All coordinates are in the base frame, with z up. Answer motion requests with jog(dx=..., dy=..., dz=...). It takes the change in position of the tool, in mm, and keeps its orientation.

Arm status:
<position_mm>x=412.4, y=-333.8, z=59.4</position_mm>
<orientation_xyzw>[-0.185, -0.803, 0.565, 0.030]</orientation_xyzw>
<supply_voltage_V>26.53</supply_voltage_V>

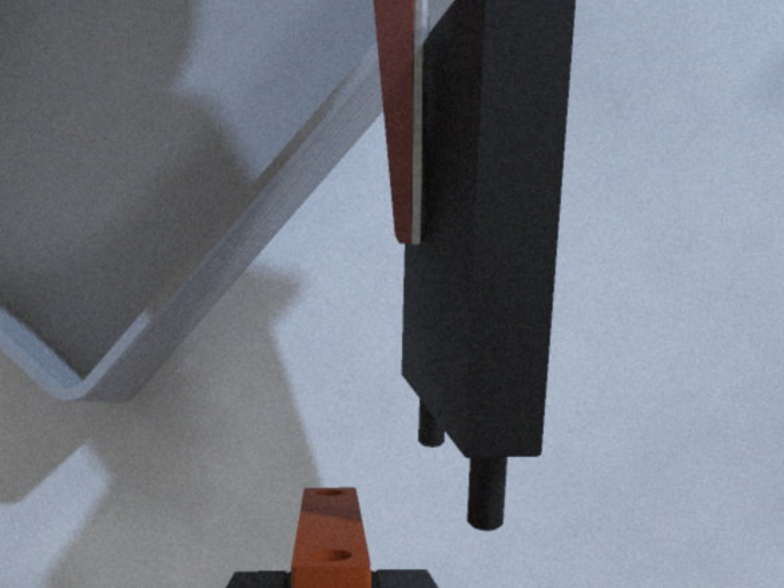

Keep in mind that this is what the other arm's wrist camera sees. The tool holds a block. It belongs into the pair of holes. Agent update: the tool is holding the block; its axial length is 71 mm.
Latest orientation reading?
[-0.185, -0.803, 0.565, 0.030]
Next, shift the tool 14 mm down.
jog(dx=0.0, dy=0.0, dz=-14.0)
